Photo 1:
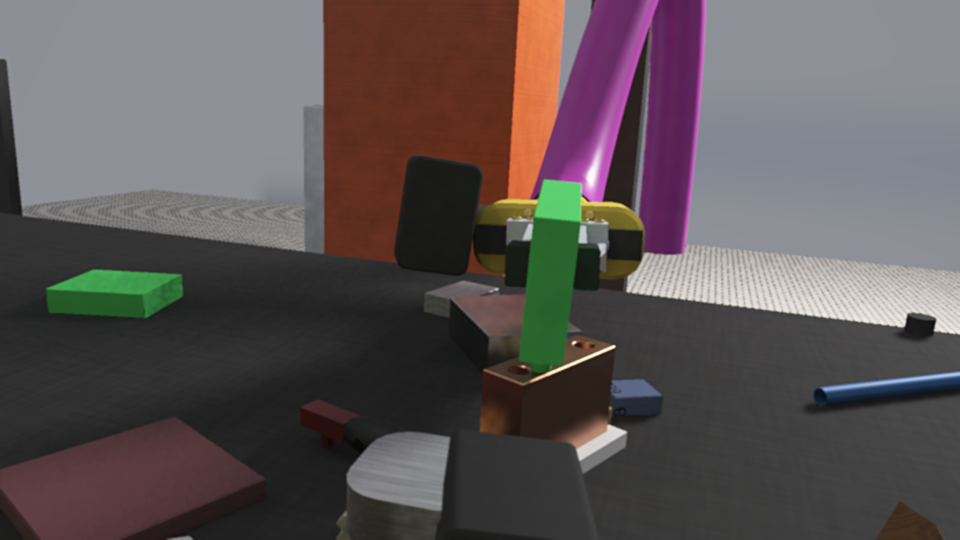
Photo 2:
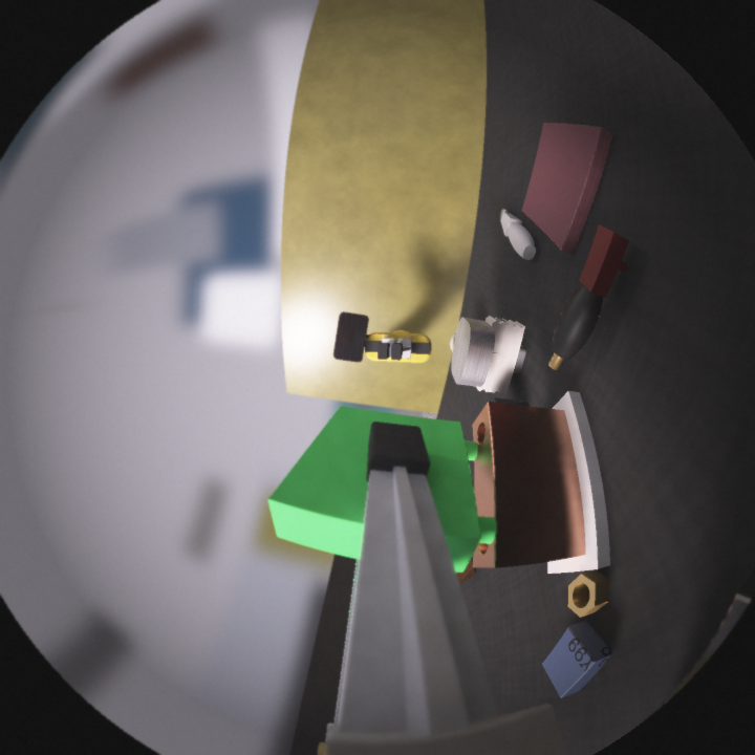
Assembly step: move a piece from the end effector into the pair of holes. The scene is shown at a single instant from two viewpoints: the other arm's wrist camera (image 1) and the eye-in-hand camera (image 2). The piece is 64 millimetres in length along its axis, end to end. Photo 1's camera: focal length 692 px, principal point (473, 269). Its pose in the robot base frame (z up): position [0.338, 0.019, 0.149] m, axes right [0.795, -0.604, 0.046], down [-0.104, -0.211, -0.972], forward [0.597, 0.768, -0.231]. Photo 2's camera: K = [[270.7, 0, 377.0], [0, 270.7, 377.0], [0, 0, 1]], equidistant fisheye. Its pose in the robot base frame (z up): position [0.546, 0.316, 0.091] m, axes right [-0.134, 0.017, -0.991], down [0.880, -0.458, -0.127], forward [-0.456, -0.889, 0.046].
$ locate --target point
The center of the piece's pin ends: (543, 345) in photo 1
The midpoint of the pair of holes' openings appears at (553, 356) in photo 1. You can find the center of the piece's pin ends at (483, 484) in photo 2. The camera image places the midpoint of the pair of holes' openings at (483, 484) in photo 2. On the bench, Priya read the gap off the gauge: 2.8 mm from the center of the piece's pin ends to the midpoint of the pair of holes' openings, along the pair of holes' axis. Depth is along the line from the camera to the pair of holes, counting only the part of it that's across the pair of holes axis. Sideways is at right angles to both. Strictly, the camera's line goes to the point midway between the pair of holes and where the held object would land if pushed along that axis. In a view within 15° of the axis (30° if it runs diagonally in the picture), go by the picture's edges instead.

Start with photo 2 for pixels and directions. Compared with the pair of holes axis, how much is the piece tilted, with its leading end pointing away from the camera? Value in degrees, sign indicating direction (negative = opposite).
-6
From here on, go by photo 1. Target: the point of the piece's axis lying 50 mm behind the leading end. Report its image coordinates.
(556, 232)
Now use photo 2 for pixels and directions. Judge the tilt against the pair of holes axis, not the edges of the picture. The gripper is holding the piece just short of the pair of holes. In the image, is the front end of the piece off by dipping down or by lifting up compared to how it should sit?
down
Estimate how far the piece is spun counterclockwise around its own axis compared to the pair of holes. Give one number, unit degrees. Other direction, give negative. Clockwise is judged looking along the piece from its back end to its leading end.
34
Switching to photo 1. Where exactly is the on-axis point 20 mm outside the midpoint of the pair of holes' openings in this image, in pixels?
(556, 310)
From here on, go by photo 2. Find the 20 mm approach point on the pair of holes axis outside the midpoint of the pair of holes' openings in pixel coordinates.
(434, 481)
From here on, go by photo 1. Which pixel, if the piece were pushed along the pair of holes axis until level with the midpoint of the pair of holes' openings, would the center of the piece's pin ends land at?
(542, 351)
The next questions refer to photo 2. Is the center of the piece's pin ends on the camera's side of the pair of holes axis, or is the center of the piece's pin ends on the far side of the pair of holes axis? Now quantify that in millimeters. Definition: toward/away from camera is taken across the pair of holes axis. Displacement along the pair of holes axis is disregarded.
Camera's side, 7 mm
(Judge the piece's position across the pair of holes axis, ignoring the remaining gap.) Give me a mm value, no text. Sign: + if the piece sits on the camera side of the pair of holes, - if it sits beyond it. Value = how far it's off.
7
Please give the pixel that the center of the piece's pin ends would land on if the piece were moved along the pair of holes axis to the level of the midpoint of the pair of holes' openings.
(490, 484)
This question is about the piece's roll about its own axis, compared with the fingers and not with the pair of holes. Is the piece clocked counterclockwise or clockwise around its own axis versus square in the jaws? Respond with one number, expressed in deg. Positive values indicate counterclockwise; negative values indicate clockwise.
0
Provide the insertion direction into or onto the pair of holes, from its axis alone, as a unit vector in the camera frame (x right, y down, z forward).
[0.99, 0.13, -0.05]
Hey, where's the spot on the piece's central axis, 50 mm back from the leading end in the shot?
(349, 466)
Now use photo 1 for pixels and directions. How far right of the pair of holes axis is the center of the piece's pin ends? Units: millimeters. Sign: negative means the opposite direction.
-5
